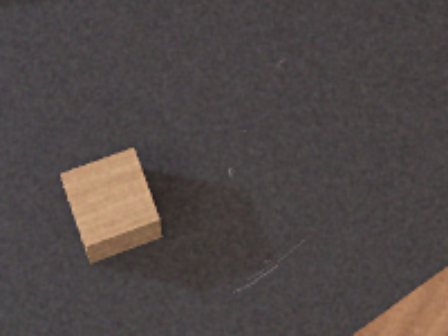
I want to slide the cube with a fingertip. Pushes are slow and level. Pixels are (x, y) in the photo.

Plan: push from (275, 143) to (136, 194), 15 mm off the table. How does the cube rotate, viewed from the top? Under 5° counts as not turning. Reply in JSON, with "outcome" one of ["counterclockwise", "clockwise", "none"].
{"outcome": "none"}
